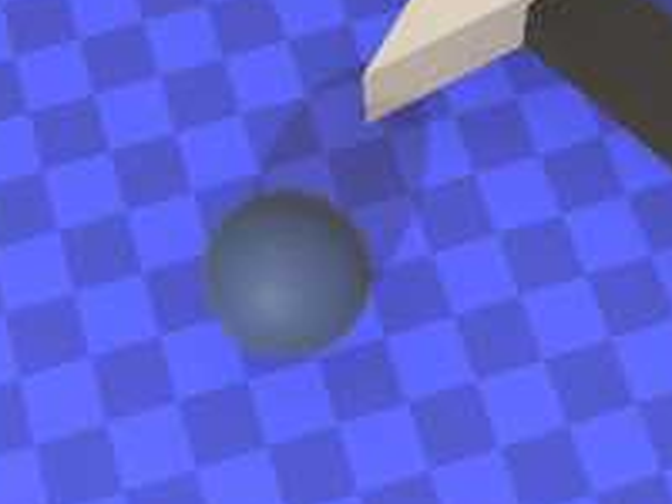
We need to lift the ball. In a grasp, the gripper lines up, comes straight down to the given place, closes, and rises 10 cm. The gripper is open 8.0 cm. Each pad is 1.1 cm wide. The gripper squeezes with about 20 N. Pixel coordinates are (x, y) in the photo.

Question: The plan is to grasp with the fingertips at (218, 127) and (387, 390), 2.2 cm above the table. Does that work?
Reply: Yes.
